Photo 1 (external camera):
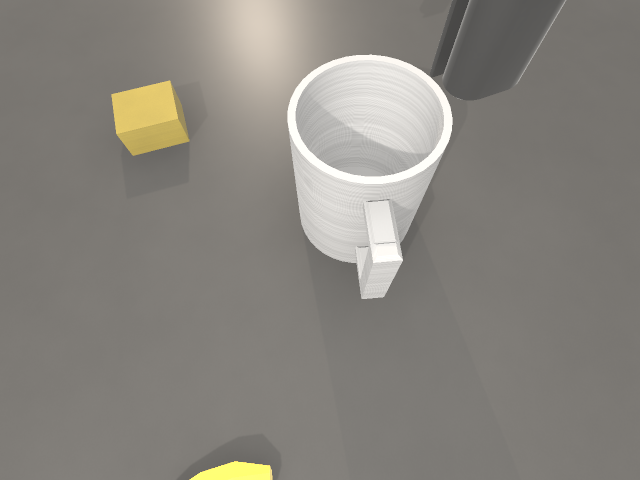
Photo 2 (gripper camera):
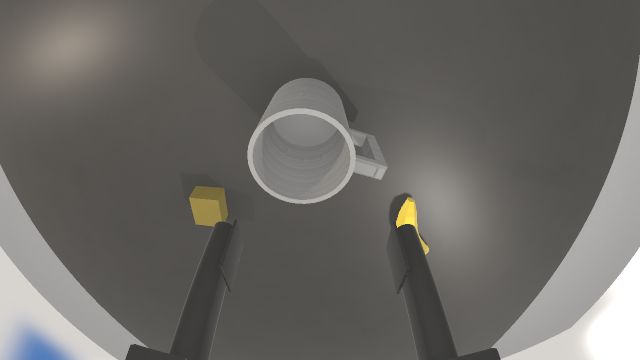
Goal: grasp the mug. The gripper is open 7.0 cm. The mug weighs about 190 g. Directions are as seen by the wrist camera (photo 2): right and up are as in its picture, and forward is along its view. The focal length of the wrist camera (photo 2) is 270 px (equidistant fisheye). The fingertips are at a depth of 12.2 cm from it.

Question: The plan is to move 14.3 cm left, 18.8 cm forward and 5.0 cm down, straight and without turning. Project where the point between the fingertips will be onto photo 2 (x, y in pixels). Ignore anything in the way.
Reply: (203, 240)

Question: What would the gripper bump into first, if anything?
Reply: Nothing

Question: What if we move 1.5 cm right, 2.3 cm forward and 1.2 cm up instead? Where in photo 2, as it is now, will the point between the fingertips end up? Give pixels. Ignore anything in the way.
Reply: (343, 205)

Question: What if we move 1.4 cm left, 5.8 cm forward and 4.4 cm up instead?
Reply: (296, 152)
